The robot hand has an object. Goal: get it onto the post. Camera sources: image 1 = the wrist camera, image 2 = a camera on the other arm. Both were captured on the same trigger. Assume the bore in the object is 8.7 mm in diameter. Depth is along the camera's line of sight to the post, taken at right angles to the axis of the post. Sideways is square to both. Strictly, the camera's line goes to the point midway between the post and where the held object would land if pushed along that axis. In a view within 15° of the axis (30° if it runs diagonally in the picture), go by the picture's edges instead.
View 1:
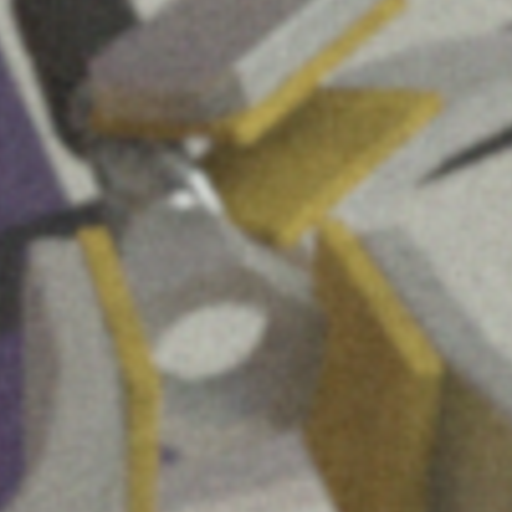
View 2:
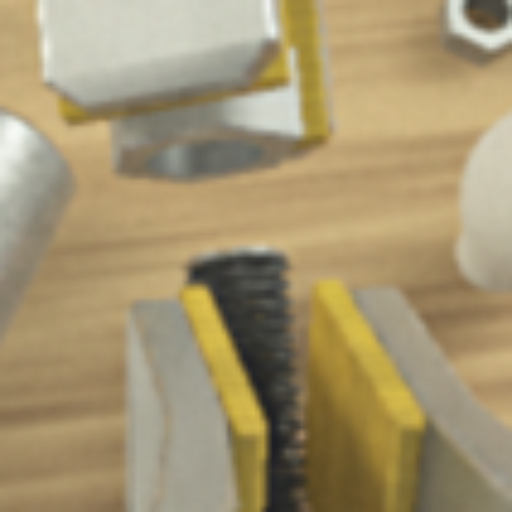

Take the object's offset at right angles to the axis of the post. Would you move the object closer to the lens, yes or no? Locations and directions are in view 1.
Yes

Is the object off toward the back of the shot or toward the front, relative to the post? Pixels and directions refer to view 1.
Toward the back

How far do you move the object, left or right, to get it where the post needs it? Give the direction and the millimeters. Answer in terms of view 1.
1 mm right
